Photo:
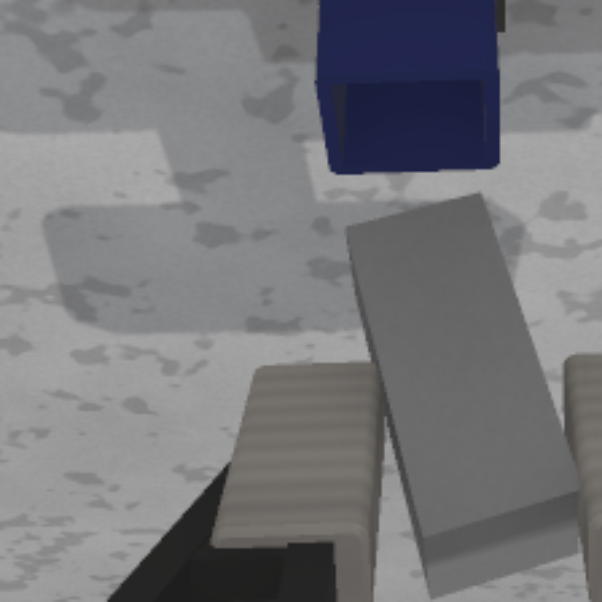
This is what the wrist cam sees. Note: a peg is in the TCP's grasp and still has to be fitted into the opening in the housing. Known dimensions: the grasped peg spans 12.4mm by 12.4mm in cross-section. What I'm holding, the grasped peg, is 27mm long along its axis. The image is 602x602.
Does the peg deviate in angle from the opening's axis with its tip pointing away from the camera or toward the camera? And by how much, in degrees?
4° away

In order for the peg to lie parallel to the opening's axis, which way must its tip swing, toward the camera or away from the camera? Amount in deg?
4° toward

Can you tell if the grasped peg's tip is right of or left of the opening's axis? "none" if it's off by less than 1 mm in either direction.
none

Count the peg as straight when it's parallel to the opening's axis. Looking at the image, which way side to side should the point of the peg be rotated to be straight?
Right

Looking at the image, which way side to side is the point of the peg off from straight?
Left

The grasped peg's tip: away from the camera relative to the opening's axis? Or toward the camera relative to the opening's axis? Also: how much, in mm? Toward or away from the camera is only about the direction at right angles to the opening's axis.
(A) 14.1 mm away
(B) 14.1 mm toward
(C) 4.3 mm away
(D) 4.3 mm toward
A
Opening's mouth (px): (411, 124)
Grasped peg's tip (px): (417, 247)
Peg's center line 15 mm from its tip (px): (462, 401)
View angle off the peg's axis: 59°
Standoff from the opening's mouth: 3.8 mm
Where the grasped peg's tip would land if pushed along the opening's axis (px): (416, 209)
